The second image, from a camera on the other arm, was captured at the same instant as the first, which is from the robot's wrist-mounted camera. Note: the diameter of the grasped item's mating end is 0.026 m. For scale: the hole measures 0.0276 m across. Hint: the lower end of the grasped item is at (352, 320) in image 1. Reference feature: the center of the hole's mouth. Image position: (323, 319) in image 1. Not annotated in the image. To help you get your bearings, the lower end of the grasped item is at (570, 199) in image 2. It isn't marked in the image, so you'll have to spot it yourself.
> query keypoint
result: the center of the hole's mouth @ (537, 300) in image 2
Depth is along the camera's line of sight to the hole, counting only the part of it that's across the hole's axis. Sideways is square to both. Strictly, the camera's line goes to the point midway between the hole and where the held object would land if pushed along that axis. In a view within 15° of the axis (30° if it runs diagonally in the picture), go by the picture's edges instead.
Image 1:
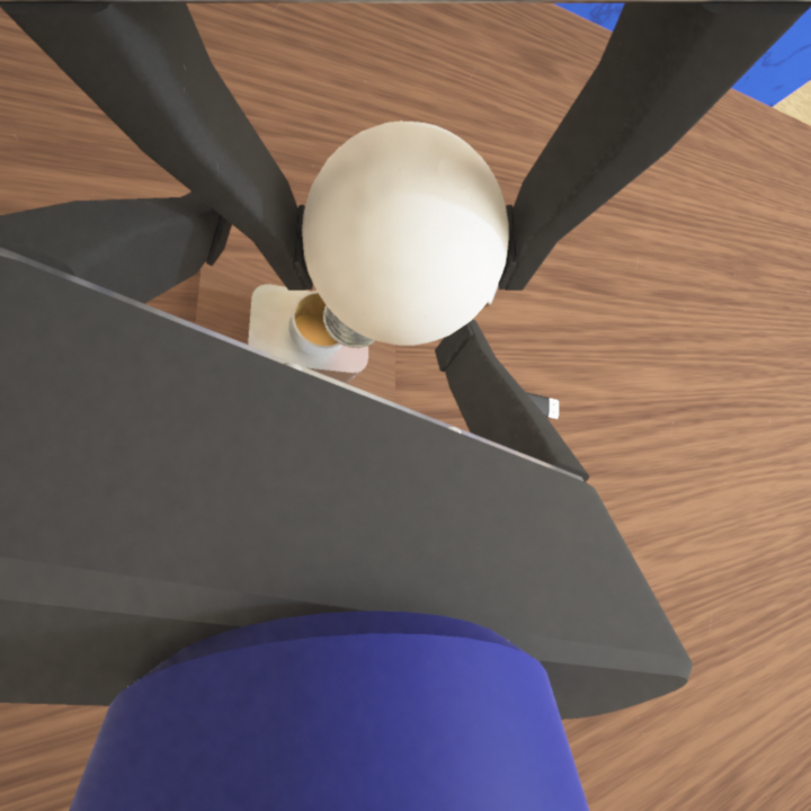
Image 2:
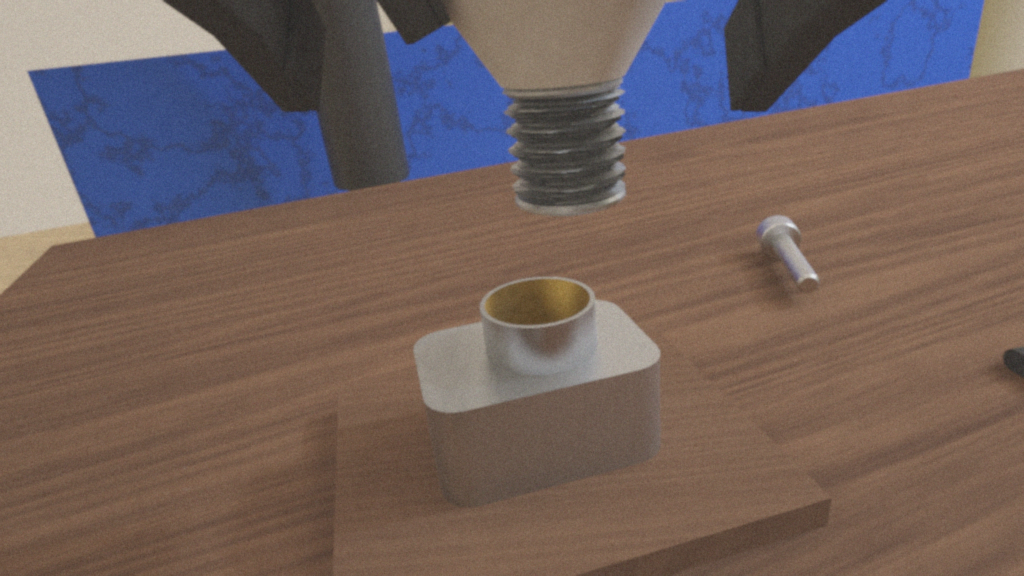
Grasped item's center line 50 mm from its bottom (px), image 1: (393, 261)
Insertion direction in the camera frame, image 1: [-0.38, 0.18, 0.91]
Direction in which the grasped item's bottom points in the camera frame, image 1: [-0.38, 0.18, 0.91]
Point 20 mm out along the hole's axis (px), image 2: (530, 227)
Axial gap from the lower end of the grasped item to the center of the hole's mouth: 29 mm
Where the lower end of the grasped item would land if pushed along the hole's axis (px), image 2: (577, 312)
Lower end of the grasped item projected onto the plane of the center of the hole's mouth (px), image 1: (337, 342)
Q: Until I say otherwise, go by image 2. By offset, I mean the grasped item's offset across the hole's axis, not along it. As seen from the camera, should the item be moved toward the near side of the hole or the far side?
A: far
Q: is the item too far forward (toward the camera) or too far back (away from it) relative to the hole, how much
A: too far forward, 9 mm
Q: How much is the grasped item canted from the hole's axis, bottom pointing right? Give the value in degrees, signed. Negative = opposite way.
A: 0.0
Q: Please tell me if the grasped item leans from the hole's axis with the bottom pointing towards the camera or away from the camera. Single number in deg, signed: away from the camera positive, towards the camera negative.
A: 0.0
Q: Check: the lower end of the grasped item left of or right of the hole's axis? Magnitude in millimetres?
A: Right, 10 mm
